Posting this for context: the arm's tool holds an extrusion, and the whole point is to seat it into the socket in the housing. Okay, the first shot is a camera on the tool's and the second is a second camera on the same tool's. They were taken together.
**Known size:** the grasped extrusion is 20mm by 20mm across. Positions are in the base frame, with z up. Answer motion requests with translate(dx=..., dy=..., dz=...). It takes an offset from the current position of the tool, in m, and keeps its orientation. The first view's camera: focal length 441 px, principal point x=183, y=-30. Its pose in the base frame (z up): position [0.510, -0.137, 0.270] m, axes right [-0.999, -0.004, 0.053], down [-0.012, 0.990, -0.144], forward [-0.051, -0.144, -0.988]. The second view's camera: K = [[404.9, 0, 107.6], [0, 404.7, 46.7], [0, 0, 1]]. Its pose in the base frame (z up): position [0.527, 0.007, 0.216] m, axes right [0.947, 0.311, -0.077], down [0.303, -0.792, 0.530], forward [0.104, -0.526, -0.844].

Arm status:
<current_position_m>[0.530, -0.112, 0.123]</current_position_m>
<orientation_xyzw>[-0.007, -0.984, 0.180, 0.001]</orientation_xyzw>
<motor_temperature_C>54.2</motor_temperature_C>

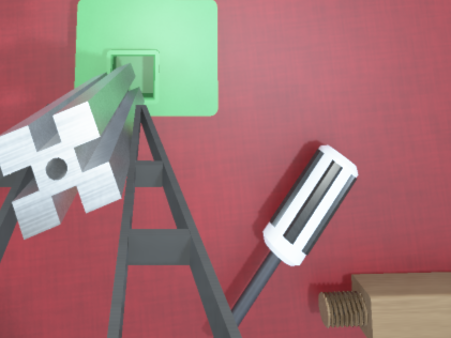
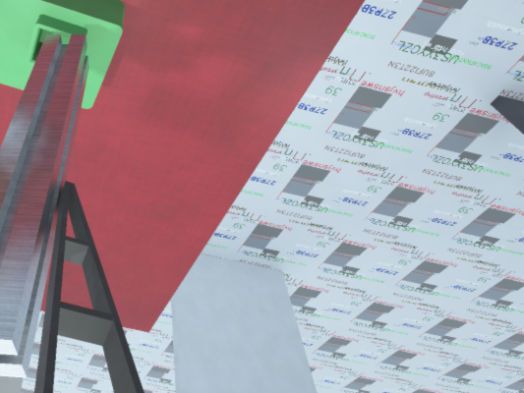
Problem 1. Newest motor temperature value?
54.2 C

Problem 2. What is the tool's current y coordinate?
-0.112

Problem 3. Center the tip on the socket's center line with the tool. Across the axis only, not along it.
translate(dx=-0.007, dy=-0.005, dz=0.000)
